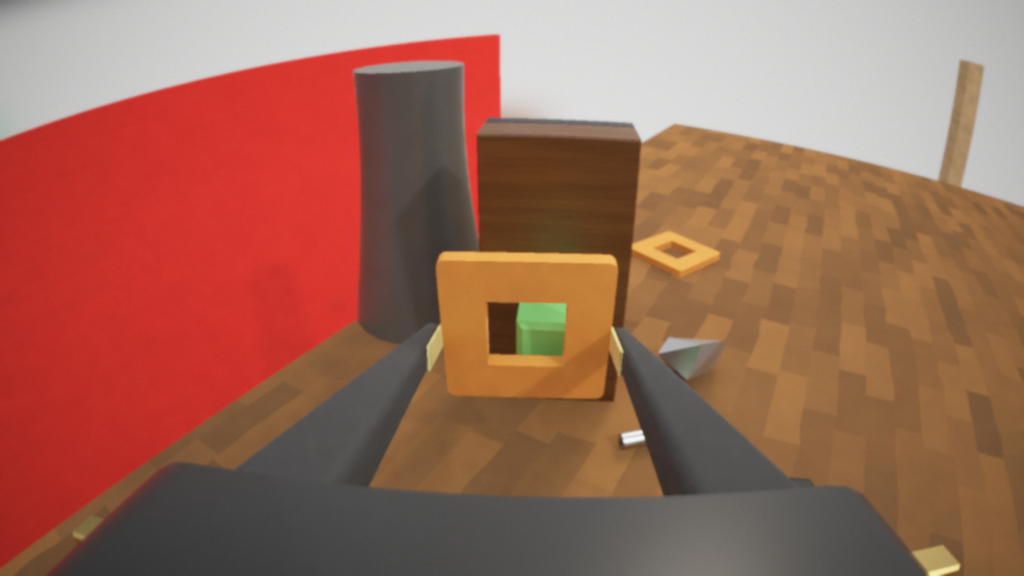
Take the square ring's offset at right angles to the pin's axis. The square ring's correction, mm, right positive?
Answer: 8.7 mm
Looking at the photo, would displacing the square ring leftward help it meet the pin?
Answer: No
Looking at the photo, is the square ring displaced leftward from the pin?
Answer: Yes
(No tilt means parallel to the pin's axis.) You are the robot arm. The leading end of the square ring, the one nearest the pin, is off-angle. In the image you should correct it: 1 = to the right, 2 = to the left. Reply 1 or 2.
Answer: 1
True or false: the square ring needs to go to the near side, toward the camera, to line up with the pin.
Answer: False
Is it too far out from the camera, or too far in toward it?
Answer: Too far in toward the camera, 14.3 mm.
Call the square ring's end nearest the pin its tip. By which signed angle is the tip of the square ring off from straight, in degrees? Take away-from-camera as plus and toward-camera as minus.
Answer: -4°
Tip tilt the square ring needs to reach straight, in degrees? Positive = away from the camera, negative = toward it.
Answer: +4°
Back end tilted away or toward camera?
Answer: away
